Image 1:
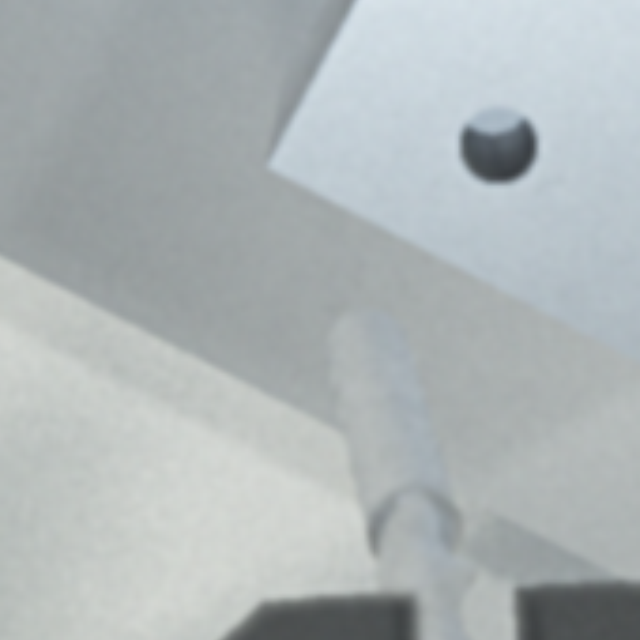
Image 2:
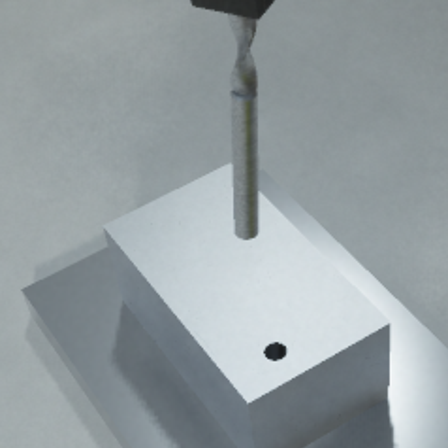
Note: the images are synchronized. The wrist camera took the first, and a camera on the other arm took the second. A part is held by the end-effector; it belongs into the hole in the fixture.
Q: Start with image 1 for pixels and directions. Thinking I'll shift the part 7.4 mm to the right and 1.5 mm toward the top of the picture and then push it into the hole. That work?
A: No. Swing the part's back end 4.9 deg to the left and 2.2 deg toward the top of the picture, pivoting on its leading end. Then make that move, and guide it straight in.
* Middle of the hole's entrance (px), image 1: (498, 145)
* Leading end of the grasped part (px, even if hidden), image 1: (366, 345)
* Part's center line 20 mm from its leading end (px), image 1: (401, 479)
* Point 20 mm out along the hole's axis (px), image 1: (507, 223)
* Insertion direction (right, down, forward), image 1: [-0.02, -0.25, 0.97]
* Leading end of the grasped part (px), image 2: (246, 233)
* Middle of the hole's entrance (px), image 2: (275, 351)
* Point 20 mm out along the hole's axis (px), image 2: (268, 282)
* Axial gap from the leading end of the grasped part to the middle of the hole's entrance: 39.8 mm
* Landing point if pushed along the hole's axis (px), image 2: (264, 380)
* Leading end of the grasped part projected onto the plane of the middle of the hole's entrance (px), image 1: (372, 171)
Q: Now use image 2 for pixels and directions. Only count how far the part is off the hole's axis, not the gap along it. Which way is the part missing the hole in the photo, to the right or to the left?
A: It's missing it to the left.
